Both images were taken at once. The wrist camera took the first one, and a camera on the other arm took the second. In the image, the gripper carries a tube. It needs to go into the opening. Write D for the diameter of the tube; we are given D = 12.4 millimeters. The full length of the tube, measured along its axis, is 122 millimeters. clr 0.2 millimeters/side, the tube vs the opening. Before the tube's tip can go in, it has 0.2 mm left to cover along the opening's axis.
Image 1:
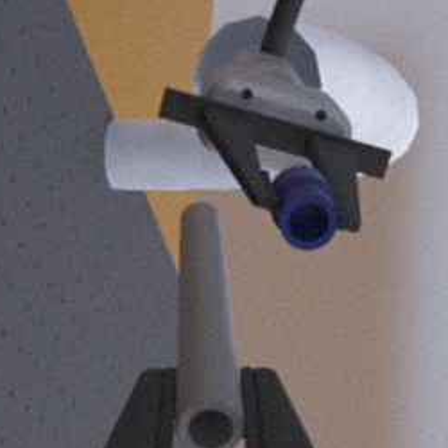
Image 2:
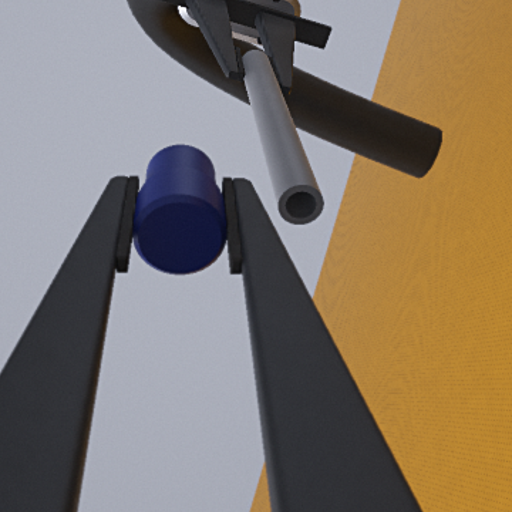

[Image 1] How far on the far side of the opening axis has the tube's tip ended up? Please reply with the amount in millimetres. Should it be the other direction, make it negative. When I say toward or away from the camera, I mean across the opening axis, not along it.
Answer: -7.4
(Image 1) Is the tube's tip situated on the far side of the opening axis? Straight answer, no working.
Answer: No
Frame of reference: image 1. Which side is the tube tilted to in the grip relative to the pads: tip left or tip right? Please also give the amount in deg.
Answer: Left, 1.3°
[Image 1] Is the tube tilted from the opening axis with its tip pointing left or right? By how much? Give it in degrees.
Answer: Left, 0.7°
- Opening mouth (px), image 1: [308, 222]
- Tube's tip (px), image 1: [200, 221]
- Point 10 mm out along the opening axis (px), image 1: [312, 233]
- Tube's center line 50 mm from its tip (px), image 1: [203, 281]
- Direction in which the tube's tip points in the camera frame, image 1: [-0.05, -0.39, 0.92]
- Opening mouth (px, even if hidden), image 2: [180, 175]
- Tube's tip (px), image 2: [300, 205]
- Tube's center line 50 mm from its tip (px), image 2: [276, 130]
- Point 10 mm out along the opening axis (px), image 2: [181, 159]
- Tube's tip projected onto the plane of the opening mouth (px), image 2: [301, 205]
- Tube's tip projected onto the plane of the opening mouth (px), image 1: [200, 221]
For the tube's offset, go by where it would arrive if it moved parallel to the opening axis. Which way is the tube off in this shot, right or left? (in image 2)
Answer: It's off to the right.
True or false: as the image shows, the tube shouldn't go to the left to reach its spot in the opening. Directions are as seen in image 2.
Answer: False
